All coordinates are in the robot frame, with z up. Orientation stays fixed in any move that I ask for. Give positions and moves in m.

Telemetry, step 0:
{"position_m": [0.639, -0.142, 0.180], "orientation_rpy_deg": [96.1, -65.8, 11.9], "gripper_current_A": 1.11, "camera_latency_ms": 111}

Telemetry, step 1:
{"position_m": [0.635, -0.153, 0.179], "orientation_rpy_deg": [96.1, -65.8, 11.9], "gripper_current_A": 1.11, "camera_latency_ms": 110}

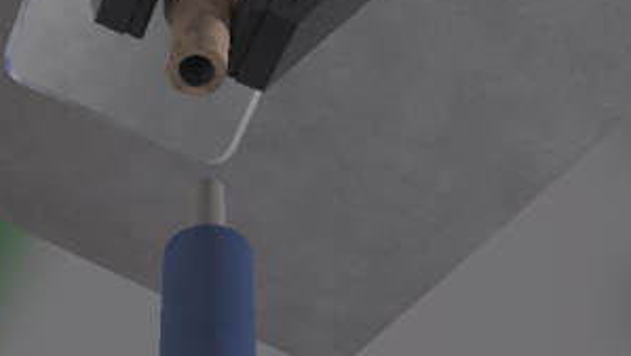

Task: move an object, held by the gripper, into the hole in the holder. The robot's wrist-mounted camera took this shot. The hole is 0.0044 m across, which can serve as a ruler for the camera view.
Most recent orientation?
[96.1, -65.8, 11.9]

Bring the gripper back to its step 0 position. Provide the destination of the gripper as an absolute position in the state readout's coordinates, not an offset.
[0.639, -0.142, 0.180]
